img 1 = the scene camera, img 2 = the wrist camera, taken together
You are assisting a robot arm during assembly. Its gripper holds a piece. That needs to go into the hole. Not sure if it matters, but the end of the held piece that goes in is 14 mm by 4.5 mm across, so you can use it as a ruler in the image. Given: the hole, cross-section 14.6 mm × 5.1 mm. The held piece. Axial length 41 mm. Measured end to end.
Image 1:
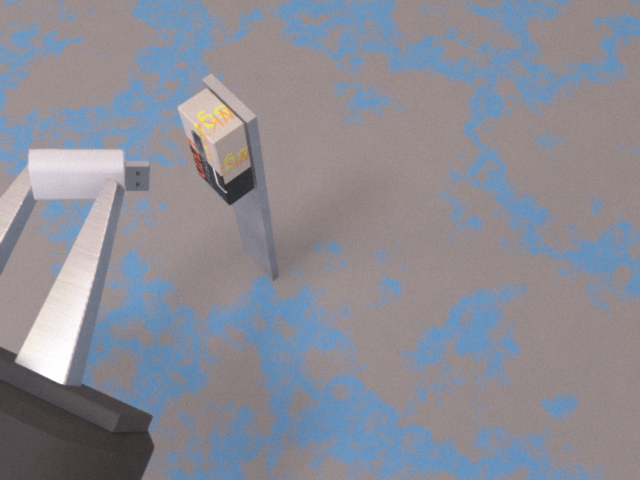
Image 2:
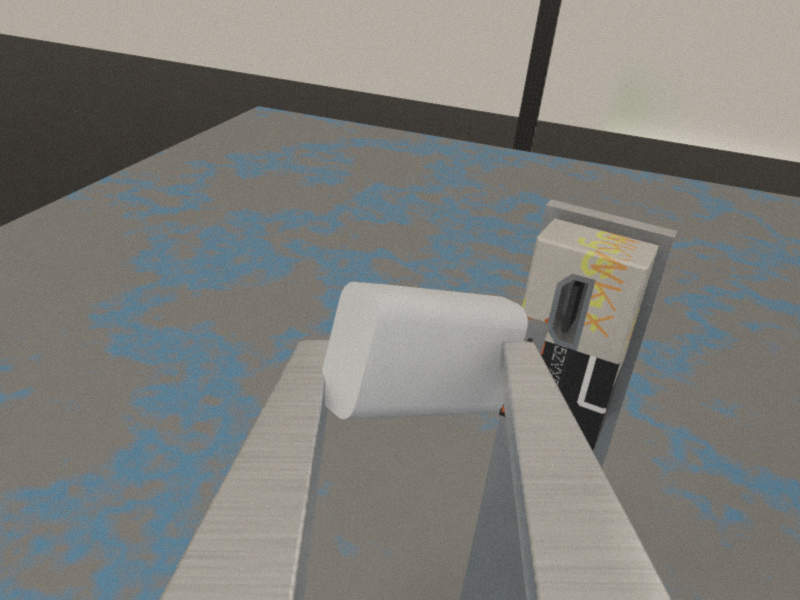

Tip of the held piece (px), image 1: [149, 174]
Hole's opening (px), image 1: [198, 144]
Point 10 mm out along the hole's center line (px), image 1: [178, 158]
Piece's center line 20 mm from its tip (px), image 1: [93, 174]
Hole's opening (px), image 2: [568, 311]
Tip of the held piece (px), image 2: [530, 355]
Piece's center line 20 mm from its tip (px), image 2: [451, 353]
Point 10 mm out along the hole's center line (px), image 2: [556, 330]
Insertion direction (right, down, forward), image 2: [0.44, -0.37, 0.82]
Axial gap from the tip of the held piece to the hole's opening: 22.7 mm
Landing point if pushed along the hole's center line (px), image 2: [561, 308]
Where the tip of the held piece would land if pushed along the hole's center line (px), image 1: [196, 142]
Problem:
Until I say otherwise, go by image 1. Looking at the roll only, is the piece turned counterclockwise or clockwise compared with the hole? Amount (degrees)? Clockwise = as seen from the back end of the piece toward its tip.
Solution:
4 degrees counterclockwise
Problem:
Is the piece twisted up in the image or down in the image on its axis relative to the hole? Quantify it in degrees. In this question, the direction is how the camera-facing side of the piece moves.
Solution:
4 degrees up
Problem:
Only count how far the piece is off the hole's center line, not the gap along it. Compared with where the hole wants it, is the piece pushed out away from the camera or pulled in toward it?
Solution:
Pushed out
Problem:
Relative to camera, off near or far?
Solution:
Far
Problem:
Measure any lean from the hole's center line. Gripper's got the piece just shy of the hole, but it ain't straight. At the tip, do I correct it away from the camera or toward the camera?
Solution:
Away
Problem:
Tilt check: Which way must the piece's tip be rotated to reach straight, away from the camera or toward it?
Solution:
The tip must be rotated 5° away from the camera.
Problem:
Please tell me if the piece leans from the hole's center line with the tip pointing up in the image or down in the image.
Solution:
Down
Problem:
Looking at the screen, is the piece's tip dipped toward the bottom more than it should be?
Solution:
Yes
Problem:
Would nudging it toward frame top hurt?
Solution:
Yes
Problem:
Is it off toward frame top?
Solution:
Yes
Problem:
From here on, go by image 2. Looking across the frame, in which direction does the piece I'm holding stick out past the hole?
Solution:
To the left.
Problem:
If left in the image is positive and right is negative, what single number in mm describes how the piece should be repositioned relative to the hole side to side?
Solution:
-1.5 mm
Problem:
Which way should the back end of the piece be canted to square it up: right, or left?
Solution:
It should be canted right.
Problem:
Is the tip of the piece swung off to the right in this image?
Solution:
Yes.
